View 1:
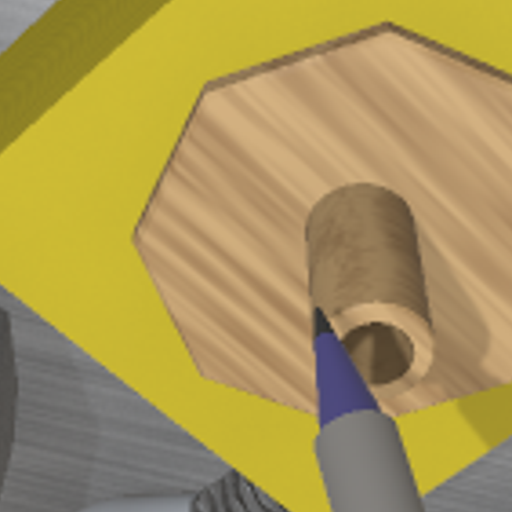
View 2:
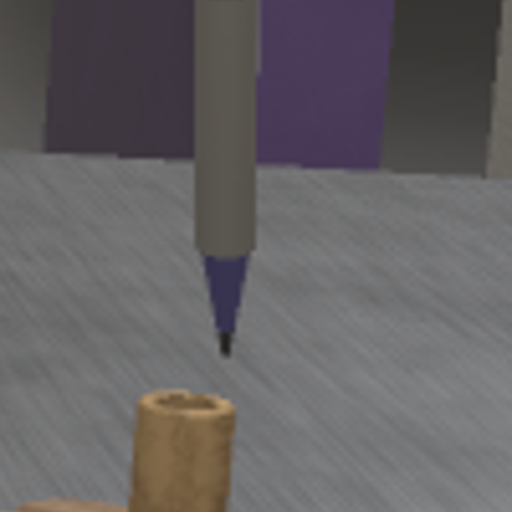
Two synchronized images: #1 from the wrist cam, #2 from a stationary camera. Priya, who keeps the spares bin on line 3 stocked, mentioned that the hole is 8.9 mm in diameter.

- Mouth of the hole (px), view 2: (186, 402)
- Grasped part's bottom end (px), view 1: (317, 310)

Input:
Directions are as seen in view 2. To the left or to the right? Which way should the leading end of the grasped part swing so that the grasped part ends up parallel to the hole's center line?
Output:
Left

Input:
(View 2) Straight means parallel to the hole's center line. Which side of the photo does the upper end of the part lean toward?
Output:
The left.
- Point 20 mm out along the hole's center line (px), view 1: (389, 477)
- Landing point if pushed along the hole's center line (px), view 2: (223, 389)

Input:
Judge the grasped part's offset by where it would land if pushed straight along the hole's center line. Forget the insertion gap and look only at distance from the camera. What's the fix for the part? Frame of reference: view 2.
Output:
Move it toward the camera.

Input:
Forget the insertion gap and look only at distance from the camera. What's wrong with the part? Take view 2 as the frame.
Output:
Too far from the camera.
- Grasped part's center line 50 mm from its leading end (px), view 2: (225, 21)

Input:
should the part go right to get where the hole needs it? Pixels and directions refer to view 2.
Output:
no

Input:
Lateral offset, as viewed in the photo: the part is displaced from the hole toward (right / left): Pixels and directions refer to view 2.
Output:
Right

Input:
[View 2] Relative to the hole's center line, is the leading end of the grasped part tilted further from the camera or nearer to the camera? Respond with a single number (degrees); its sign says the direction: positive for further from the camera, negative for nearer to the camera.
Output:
15
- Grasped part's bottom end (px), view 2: (225, 357)
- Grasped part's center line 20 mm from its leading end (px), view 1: (362, 461)
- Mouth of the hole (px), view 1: (375, 354)
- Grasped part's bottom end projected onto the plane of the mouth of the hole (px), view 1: (315, 284)
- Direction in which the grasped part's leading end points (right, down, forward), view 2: [-0.06, 0.89, 0.46]
